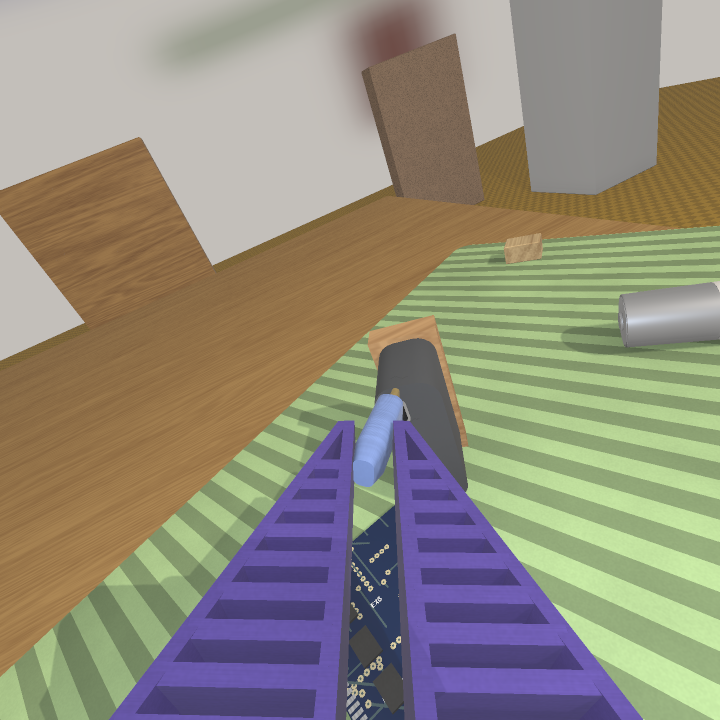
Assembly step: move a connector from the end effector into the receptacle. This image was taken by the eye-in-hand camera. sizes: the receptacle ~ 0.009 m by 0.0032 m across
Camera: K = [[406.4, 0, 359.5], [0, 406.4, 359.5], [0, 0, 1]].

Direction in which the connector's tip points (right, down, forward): [0.30, -0.46, 0.84]
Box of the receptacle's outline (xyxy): [393, 402, 407, 421]
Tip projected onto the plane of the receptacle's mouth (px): [395, 394]
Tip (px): [395, 398]
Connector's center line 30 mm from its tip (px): [369, 458]
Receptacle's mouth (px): [400, 412]

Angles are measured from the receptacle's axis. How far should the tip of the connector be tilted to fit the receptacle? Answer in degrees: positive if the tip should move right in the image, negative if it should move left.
-12°

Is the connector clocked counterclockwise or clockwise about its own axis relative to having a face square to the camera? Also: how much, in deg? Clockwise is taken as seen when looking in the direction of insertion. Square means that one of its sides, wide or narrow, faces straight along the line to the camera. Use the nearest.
Counterclockwise, 17°

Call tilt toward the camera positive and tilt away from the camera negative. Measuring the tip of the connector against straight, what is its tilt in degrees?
-6°

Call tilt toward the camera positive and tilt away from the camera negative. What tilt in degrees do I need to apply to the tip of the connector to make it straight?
+6°

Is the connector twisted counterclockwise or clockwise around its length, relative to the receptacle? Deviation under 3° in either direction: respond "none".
Clockwise

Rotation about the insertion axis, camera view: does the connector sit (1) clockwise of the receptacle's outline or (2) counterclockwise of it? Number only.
1

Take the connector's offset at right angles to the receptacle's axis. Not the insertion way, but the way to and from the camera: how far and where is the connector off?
7.6 mm too close to the camera
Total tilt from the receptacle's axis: 13°
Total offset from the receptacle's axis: 7.9 mm
